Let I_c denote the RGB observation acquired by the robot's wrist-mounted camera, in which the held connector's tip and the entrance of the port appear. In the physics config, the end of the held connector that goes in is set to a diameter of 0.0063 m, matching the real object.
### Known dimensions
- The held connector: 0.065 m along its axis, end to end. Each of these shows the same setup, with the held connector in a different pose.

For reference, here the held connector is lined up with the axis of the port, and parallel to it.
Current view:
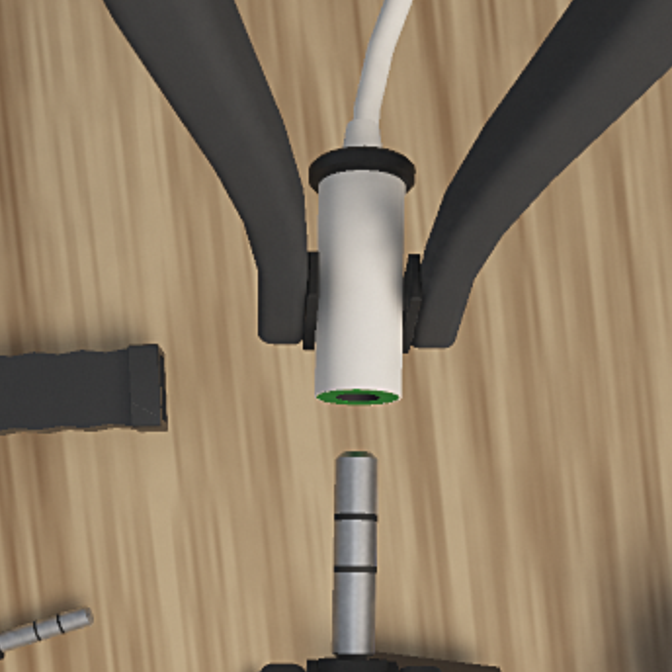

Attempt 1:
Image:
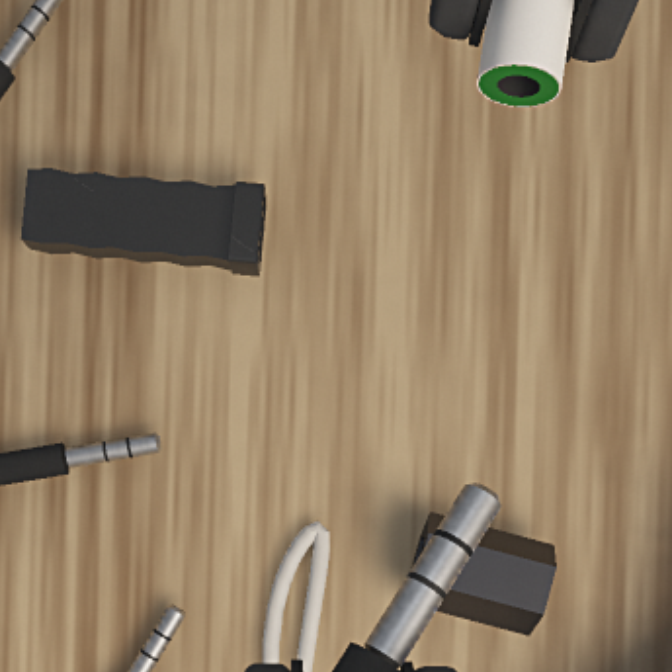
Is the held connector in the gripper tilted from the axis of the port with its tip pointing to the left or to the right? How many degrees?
Right, 23°
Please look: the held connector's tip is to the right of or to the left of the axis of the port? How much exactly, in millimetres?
Right, 4.2 mm
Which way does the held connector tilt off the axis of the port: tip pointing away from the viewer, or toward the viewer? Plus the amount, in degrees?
Away, 9°
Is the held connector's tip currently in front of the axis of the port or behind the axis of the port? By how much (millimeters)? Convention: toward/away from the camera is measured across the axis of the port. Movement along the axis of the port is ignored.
Behind, 1.1 mm
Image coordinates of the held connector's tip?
(485, 491)
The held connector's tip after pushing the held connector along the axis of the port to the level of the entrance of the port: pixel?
(546, 92)

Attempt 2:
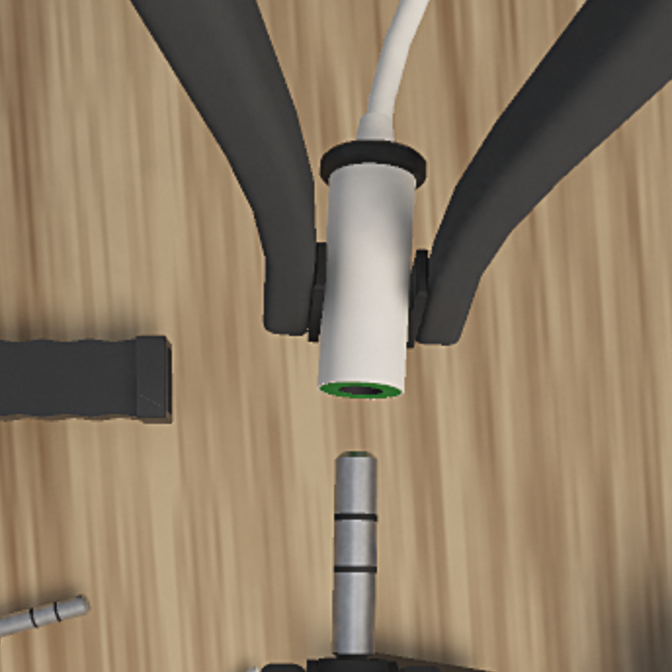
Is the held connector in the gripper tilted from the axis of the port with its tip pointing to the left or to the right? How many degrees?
Left, 2°
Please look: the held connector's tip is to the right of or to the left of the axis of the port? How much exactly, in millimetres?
0.0 mm
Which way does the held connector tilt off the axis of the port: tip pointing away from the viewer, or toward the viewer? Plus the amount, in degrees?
0°
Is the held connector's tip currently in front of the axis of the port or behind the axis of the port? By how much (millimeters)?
0.0 mm
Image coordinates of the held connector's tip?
(356, 453)
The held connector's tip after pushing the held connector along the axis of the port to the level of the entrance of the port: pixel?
(360, 390)

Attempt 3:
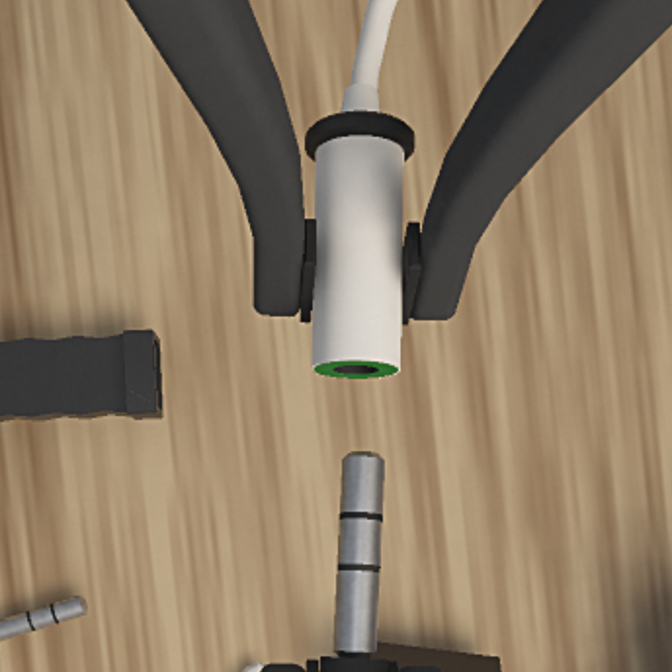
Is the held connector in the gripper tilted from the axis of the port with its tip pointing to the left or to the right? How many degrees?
Right, 2°
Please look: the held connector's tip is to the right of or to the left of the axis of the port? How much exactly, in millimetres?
Right, 1.4 mm
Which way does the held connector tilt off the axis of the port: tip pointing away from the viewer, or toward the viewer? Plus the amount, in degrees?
Away, 2°
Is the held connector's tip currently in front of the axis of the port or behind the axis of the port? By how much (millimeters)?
Behind, 5.5 mm
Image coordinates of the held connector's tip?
(364, 453)
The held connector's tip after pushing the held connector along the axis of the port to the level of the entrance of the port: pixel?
(365, 377)

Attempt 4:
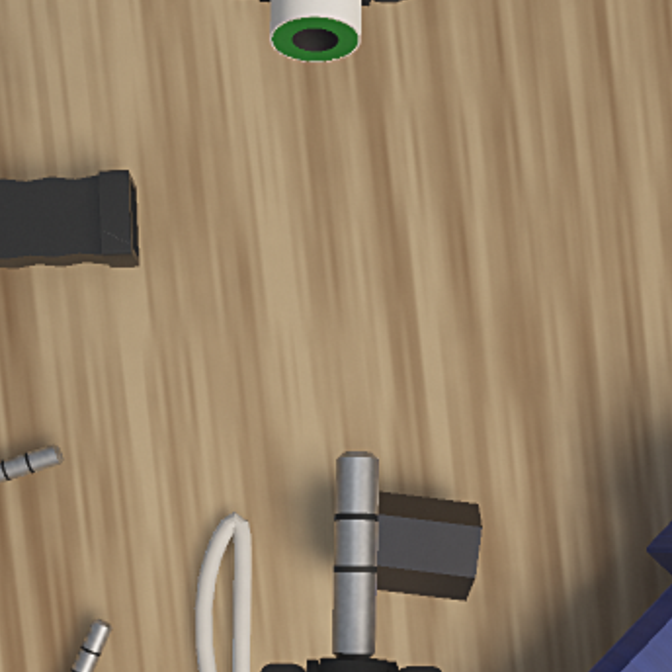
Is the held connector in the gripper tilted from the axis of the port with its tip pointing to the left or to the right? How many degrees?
0°
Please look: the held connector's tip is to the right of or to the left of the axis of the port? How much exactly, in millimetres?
Right, 7.2 mm
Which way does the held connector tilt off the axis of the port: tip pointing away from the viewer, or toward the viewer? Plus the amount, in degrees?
0°
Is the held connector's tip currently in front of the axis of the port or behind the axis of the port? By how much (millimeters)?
Behind, 9.4 mm
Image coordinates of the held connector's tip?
(357, 453)
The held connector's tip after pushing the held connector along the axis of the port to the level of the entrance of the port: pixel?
(365, 72)

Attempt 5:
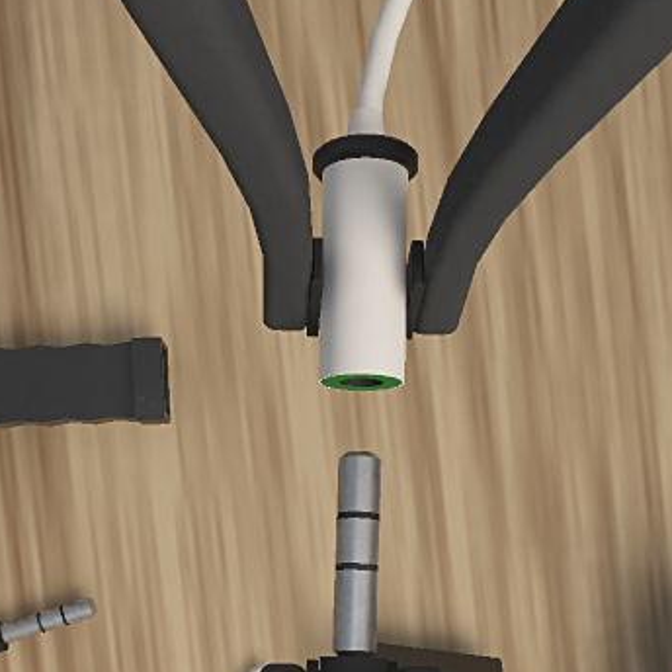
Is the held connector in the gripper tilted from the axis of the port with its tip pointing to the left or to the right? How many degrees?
Right, 1°
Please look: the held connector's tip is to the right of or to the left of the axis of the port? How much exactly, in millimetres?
0.0 mm
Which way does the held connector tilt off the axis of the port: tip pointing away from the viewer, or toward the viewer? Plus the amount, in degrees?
Away, 3°
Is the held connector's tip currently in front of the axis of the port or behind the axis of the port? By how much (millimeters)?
0.0 mm
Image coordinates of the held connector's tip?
(360, 453)
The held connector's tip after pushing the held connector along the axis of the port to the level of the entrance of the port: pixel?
(361, 382)
